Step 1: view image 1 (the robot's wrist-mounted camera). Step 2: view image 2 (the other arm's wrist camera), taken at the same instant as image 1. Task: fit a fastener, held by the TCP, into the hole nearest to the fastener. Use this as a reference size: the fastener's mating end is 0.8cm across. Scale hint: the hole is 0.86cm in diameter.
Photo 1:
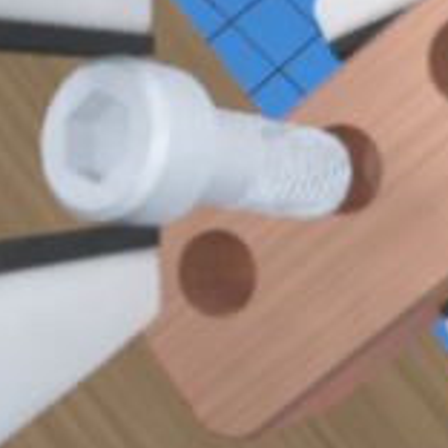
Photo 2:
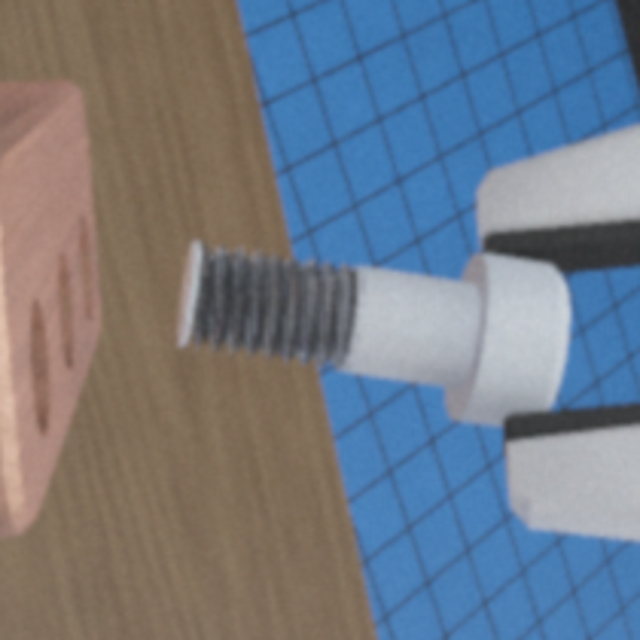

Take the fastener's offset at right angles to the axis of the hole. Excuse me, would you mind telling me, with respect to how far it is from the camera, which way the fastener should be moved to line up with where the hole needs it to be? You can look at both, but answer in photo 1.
Farther from the camera
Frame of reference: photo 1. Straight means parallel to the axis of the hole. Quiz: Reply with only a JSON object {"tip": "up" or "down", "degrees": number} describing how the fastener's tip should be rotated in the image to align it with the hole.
{"tip": "up", "degrees": 10}
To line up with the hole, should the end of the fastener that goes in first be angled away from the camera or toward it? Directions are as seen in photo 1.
away
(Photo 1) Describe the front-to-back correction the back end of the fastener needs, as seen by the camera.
Leaning toward the camera
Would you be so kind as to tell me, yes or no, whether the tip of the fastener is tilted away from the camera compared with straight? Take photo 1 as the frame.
No
